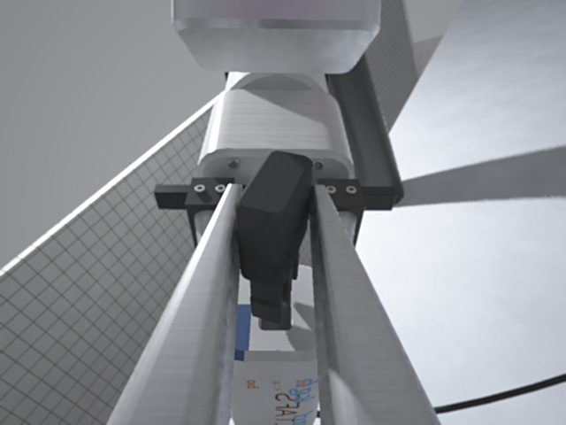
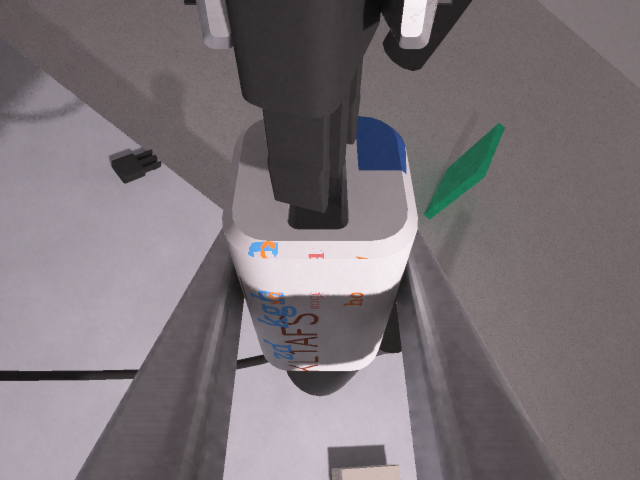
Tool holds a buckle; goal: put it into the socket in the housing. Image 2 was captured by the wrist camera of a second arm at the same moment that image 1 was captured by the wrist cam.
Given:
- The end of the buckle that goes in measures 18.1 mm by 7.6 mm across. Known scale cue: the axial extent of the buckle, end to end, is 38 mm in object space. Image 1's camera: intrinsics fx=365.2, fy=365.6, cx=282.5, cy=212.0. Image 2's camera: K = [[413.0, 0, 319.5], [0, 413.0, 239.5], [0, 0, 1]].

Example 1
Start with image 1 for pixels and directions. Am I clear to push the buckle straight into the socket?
No. Roll the buckle 18.6 deg anticlockwise, as seen from its back end. Then guide it straight in.
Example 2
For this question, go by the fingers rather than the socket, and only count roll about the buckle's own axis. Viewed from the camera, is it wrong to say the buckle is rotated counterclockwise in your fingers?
Yes
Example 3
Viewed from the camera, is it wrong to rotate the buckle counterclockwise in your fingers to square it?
No
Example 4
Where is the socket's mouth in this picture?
[275, 298]
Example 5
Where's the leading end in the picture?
[276, 294]
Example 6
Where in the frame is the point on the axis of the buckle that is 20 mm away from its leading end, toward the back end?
[276, 242]
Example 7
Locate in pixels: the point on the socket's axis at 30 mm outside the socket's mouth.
[276, 215]
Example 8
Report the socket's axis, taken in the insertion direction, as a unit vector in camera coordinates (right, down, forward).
[-0.02, 0.76, 0.65]
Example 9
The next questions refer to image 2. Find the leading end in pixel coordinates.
[317, 167]
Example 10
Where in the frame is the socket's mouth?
[318, 179]
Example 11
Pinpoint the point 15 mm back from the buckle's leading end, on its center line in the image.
[316, 77]
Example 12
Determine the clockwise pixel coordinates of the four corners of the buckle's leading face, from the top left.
[311, 127], [356, 137], [324, 213], [273, 200]
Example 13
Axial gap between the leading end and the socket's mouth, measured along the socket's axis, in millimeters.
2.2 mm
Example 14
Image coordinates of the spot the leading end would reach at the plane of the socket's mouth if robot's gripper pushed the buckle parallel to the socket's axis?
[317, 177]
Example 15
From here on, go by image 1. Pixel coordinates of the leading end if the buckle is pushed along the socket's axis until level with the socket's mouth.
[275, 299]
